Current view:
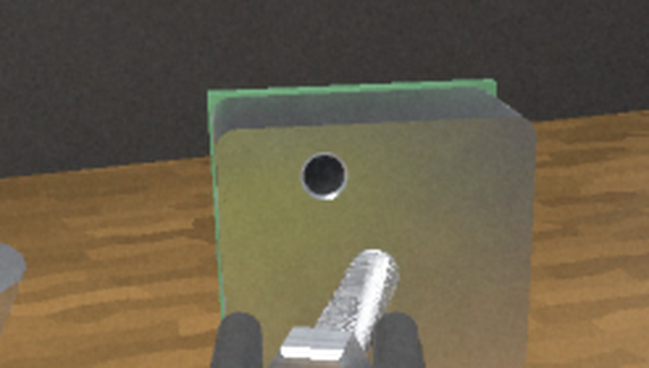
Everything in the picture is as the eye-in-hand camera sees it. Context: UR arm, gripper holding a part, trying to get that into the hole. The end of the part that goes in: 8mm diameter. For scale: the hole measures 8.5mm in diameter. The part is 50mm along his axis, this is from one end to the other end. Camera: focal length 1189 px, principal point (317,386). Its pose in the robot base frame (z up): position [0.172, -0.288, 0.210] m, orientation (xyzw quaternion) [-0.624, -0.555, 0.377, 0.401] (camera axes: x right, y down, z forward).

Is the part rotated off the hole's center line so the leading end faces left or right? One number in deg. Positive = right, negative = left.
17
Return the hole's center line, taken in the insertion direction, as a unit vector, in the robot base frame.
[-1.00, 0.00, 0.00]
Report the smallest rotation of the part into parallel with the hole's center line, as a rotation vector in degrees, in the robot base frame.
[0, 1, 17]
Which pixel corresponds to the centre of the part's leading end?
(374,273)
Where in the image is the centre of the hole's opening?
(324,176)
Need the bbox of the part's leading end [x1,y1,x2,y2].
[350, 249, 399, 297]
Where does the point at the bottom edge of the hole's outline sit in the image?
(324,196)
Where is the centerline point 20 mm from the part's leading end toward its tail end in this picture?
(353,316)
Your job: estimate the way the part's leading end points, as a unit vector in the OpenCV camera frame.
[0.19, -0.38, 0.90]
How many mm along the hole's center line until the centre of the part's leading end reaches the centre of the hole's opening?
Unclear when looking along the axis: probably 45 to 71 mm. A look from the side would settle it.
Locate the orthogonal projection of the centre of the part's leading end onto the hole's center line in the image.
(369,275)
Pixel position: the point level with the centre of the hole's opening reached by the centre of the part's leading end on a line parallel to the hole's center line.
(327,174)
